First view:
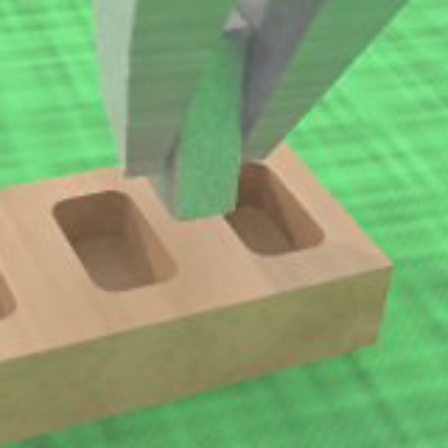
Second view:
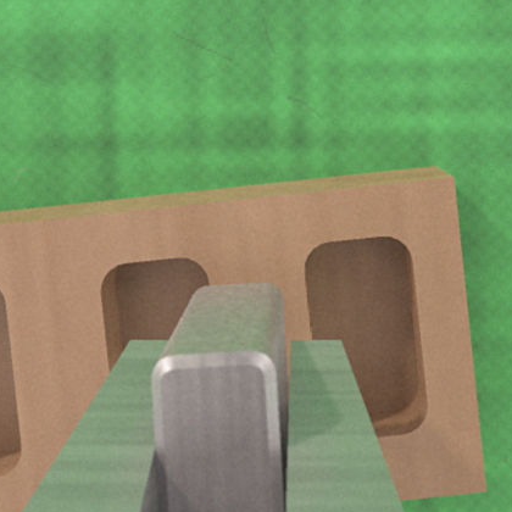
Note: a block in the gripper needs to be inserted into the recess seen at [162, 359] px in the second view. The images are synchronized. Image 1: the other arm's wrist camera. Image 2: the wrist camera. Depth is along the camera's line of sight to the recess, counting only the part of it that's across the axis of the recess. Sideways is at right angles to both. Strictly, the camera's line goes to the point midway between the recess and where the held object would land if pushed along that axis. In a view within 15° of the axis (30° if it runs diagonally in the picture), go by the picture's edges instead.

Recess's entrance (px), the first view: (113, 238)
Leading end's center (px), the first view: (179, 180)
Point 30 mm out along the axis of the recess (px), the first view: (117, 52)
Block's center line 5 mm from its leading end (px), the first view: (181, 150)
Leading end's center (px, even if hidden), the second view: (242, 377)
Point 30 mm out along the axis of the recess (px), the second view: (110, 460)
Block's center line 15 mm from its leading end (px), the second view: (231, 426)
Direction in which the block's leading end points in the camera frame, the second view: [0.00, -0.01, 1.00]
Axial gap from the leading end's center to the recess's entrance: 8.3 mm
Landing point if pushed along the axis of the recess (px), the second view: (247, 355)
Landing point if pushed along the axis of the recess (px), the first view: (176, 227)
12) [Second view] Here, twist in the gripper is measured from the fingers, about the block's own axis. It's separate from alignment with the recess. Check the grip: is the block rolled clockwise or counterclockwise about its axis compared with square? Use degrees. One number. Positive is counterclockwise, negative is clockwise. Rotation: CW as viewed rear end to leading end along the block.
3.4
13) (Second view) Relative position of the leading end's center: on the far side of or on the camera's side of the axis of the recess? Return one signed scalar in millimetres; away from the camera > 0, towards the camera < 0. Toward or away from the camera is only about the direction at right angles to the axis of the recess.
-3.9
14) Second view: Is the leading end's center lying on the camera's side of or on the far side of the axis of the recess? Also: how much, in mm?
3.9 mm to the camera's side
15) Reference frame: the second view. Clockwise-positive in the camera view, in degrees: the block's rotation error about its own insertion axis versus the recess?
2.6°
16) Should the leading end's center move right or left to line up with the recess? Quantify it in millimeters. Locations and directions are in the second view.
9.0 mm left
